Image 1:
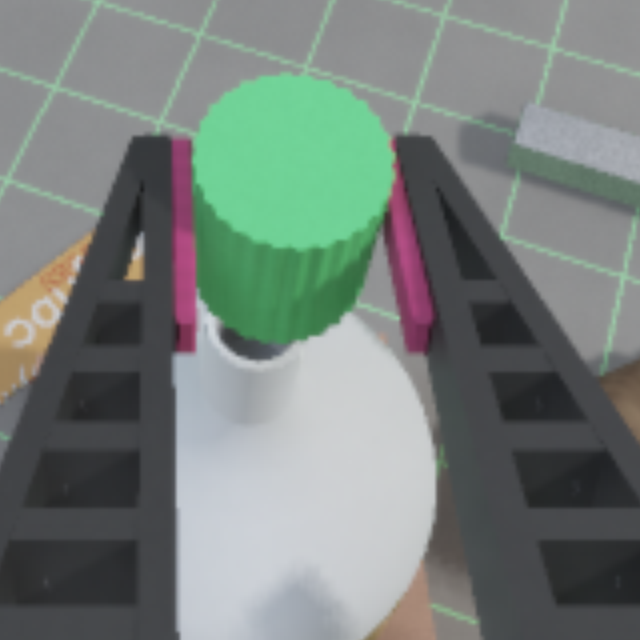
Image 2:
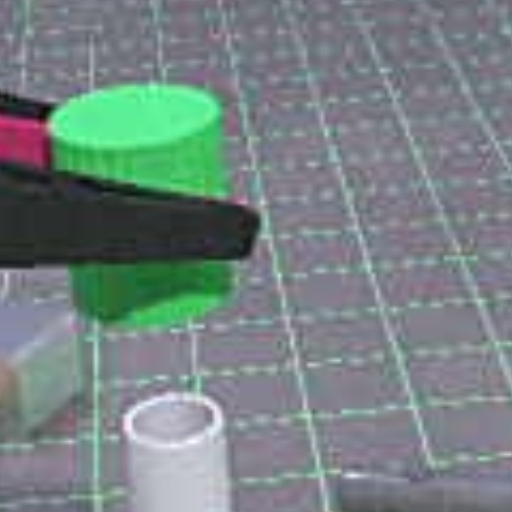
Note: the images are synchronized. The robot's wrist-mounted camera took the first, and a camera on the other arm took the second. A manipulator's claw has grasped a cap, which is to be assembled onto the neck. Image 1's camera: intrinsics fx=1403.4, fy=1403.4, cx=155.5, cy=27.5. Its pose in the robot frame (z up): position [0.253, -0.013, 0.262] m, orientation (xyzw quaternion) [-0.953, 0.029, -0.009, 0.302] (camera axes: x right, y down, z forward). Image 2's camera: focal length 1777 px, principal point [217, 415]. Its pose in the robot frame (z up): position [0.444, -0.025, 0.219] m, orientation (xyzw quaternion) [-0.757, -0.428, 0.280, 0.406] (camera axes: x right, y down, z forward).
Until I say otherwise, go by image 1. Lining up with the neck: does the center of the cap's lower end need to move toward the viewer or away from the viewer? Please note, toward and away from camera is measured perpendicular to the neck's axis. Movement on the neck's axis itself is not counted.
Away
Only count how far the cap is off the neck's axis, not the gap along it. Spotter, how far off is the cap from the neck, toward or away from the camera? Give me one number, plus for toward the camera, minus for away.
+1.1 mm
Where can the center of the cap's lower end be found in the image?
[276, 260]
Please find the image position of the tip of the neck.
[257, 320]
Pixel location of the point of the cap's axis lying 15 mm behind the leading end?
[287, 194]
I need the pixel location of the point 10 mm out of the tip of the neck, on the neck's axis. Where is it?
[262, 284]
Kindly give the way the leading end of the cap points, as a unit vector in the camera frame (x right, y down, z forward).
[0.00, 0.57, 0.82]
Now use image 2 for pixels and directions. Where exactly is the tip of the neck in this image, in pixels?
[172, 418]
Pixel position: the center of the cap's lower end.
[152, 289]
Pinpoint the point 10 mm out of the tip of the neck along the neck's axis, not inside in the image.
[165, 349]
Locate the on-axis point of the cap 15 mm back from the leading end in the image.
[139, 173]
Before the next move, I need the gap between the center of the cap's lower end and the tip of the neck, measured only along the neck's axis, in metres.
0.0190 m
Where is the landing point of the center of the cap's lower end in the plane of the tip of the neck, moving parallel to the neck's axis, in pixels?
[166, 425]
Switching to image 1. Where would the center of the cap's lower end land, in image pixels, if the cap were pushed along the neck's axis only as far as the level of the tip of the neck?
[265, 329]
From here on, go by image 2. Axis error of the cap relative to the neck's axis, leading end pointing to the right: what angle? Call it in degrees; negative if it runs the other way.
+0.1
